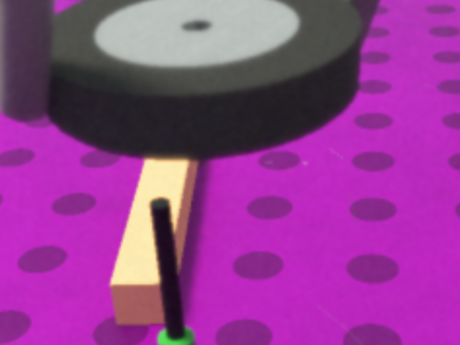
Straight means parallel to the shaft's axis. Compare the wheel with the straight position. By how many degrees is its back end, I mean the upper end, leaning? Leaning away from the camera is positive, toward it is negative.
-2°

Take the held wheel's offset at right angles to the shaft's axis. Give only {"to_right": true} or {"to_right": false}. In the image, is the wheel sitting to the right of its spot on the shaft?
{"to_right": true}

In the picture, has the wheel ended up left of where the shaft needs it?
No

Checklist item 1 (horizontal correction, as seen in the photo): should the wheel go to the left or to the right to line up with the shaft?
Left

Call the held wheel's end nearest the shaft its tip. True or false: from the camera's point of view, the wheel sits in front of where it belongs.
True

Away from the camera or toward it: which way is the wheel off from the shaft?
toward

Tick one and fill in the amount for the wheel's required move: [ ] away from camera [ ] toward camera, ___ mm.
Away from camera, 17.7 mm
